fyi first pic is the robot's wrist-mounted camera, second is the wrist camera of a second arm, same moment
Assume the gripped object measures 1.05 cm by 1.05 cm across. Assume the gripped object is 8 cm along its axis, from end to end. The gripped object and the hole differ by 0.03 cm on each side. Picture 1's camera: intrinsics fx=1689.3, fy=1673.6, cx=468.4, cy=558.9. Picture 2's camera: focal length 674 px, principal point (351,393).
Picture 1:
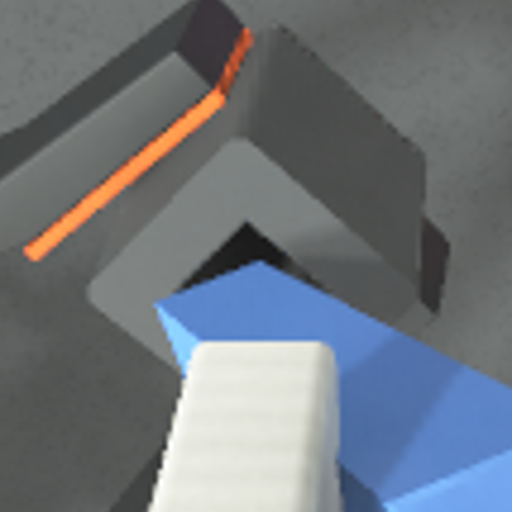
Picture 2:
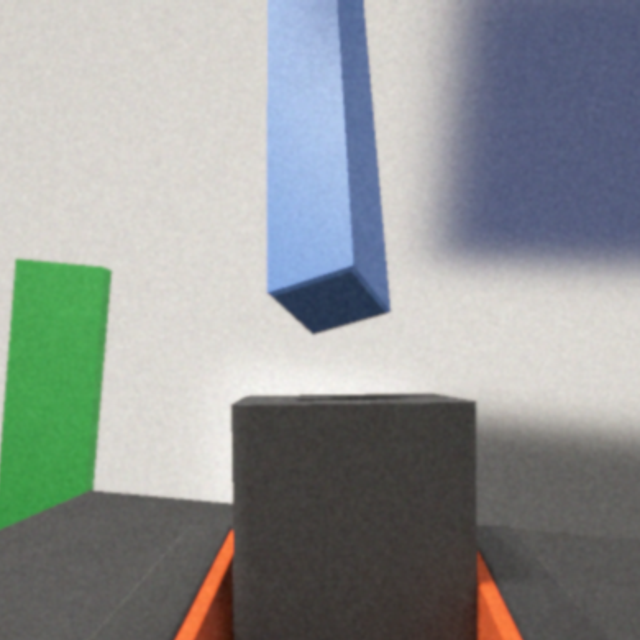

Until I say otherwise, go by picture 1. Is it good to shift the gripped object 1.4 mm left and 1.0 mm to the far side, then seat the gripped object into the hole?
Not yet. That move goes the wrong way. Swing the gripped object's rear end 12 deg left and 25 deg to the far side, pivoting on its tip. Turn it 29 deg counterclockwise, as seen from its rear end. Move the gripped object 1.4 mm right and 1.0 mm to the far side. Then guide it straight in.
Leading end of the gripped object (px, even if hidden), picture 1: (227,333)
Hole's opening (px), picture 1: (252,295)
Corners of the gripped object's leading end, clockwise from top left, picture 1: (160,304), (257,266), (293,361), (198,399)
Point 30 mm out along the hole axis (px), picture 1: (212,458)
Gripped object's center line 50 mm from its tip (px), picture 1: (364,438)
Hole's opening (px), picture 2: (347,397)
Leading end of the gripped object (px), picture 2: (330,305)
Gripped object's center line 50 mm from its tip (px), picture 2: (318,10)
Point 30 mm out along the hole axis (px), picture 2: (344,129)
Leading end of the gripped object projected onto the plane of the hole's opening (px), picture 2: (331,397)
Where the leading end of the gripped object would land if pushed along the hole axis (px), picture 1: (240,282)
